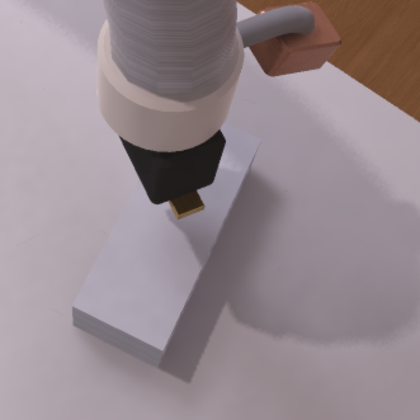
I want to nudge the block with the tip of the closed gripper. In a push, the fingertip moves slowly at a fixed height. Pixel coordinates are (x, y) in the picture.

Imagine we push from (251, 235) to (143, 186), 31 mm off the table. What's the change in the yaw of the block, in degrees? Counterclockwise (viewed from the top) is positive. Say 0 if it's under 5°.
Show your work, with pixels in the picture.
In the picture, it goes mostly left.
The center of mass is at (168, 230). Projected to the push's height, it's at (169, 226).
The push's line passes above the center of mass.
Pushing left, above the center of mass, turns it counterclockwise.
Answer: 40
